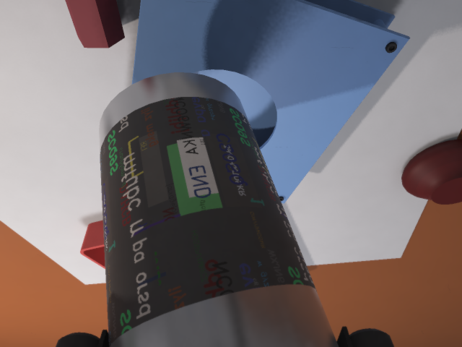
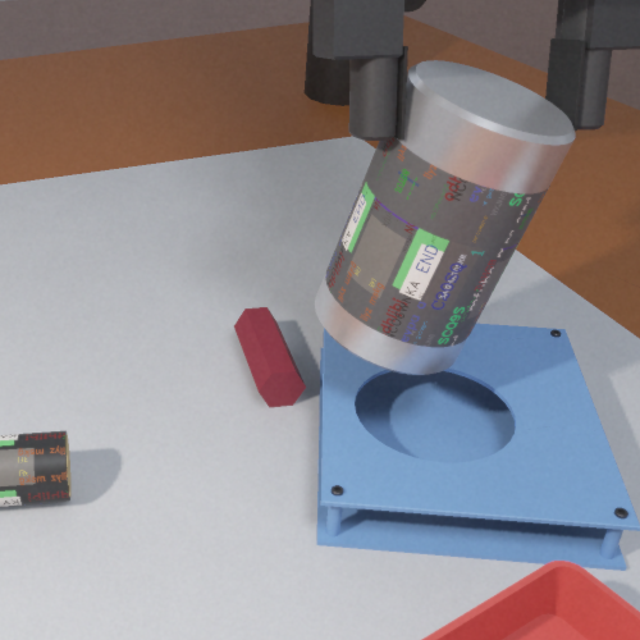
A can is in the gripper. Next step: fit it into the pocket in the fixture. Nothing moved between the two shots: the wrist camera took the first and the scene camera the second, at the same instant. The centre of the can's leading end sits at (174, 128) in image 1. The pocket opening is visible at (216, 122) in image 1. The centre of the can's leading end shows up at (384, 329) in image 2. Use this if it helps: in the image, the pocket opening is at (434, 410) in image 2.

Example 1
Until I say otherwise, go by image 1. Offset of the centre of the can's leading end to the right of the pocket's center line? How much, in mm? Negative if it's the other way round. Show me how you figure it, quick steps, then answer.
Leading end at (174, 128), pocket at (216, 122)
Gap along the axis ≈ 26.7 mm
Pushed straight in, it lands at (180, 89)
Its miss has a component of 38.6 px left
Scale that way ≈ 2.05 px/mm
Offset = 38.6 / 2.05 = 18.8 mm
Answer: -18.8
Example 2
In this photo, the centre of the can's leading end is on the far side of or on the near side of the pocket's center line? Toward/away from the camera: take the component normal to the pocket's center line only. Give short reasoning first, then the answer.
Image 1: leading end at (174, 128), pocket at (216, 122)
Image 2: leading end at (384, 329), pocket at (434, 410)
Let g be the gap along the axis, d the offset away from image 1's camera, and s the offset to the right in image 1
s ≈ -18.8 mm
In image 1 it looks 3.0 mm out along the axis: 0.66 g + 0.75 d + 0.06 s = 3.0
In image 2 it looks 27.5 mm out along the axis: 0.81 g - 0.55 d + 0.21 s = 27.5
Solving: g = 26.6 mm, d = -17.9 mm
Answer: Near side
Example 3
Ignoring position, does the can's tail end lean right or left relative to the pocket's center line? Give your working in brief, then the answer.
Leading end at (174, 128)
50 mm back along its center line: (199, 236)
If it were straight, that would be at (159, 234)
The difference has a component of 39.0 px right
At about 3.08 px/mm, that's 39.0 / 3.08 = 12.7 mm
Its tail end leans asin(12.7 / 50) = 15° that way, so its leading end points left
Answer: Right
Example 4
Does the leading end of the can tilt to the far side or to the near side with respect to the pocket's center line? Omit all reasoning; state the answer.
Near side
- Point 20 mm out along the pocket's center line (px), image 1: (215, 150)
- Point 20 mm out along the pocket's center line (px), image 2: (441, 368)
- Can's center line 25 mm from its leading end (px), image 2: (409, 276)
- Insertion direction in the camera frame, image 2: [-0.02, 0.83, 0.56]
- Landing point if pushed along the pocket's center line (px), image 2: (377, 384)
